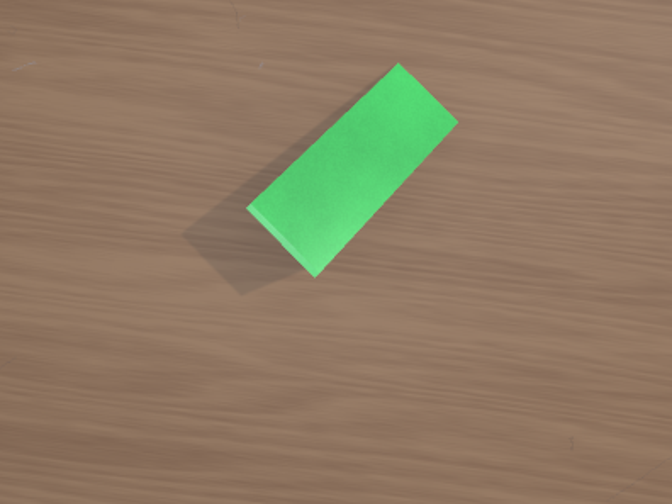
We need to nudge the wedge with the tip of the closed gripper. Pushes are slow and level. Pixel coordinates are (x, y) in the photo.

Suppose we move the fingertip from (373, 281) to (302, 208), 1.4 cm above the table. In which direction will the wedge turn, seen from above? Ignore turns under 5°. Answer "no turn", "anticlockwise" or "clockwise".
clockwise
